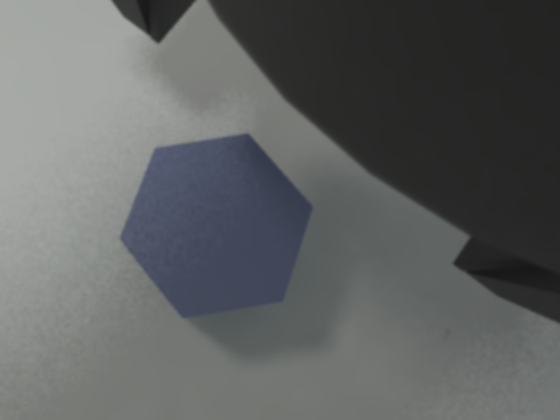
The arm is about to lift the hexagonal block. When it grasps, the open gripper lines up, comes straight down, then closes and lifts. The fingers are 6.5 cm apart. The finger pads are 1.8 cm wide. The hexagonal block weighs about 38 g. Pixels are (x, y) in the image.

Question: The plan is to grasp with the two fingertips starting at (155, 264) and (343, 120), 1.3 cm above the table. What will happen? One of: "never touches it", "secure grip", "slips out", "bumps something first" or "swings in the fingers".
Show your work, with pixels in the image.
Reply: Way in: a finger hits the hexagonal block at (132, 233).
Answer: bumps something first
